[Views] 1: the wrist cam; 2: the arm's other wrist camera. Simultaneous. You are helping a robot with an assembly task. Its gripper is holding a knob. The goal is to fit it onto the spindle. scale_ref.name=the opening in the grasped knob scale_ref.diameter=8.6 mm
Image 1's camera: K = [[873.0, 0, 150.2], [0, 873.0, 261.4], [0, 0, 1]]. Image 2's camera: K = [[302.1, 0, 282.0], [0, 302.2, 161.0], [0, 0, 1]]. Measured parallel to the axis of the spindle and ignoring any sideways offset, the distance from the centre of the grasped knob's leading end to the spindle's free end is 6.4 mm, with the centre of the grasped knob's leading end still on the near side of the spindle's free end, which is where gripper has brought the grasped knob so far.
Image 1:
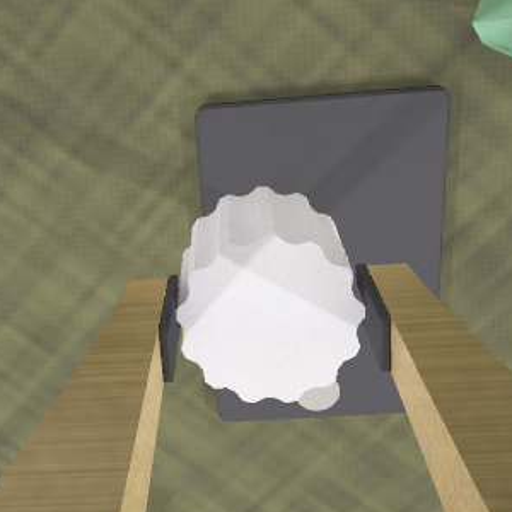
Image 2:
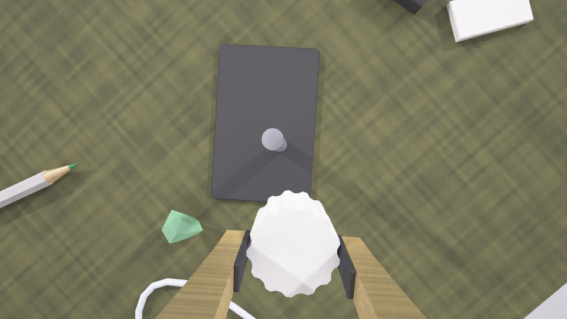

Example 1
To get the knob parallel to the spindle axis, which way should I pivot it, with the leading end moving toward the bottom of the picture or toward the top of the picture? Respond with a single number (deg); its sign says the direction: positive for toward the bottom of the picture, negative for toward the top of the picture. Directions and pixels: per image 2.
5
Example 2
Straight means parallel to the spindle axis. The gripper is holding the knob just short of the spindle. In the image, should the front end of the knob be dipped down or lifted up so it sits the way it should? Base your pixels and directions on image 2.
down
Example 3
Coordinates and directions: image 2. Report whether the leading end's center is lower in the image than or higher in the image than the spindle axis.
Lower
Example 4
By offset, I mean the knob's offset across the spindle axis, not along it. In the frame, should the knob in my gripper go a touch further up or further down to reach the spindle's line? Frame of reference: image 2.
up
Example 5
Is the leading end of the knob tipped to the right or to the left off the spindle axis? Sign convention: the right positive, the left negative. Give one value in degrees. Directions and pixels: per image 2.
-1
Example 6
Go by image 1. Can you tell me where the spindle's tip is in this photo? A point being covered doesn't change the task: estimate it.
(317,392)
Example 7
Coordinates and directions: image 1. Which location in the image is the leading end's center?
(263,263)
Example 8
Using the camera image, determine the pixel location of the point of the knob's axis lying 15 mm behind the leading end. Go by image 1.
(267,301)
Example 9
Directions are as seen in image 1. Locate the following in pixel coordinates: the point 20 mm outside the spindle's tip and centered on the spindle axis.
(332,462)
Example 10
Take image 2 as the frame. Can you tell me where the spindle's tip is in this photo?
(272,139)
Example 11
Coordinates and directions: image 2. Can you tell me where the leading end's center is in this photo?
(292,227)
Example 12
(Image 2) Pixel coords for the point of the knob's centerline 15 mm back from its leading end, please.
(293,243)
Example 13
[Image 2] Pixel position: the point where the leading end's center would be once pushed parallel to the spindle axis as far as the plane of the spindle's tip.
(292,223)
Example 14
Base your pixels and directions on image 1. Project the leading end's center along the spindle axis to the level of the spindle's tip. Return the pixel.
(260,247)
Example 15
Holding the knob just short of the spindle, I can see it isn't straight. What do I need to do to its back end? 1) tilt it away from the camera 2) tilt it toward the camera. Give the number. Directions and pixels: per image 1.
1
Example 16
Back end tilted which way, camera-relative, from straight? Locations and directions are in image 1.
Toward the camera.
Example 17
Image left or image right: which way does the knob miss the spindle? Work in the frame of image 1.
Image left
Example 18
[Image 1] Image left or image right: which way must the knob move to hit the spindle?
Image right
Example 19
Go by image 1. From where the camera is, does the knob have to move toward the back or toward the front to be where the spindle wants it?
back
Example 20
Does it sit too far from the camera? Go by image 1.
No.
